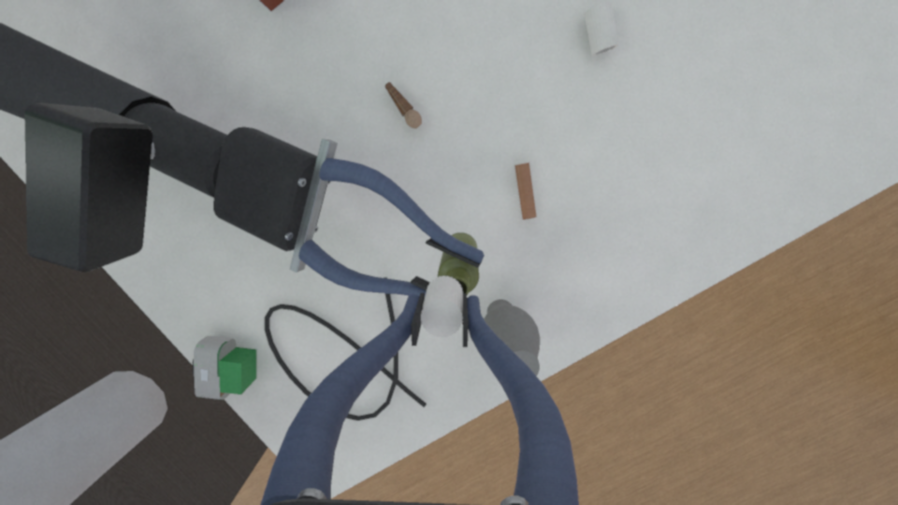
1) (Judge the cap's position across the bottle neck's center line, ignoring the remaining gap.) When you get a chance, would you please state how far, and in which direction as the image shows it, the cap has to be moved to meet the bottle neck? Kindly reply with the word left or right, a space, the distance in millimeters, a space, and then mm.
right 6 mm
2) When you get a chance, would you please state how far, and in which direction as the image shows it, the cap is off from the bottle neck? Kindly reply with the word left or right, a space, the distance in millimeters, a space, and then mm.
left 6 mm
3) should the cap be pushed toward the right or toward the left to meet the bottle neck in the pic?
toward the right
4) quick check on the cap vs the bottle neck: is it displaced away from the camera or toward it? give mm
away from the camera, 1 mm
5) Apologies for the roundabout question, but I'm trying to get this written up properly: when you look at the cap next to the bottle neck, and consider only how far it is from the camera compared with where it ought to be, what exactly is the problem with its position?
It's too far from the camera
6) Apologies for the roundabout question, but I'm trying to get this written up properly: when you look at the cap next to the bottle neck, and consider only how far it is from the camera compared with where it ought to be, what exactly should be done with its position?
Move it closer to the camera
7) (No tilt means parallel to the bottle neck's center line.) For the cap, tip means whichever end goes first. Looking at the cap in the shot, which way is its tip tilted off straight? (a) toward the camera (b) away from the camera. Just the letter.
b
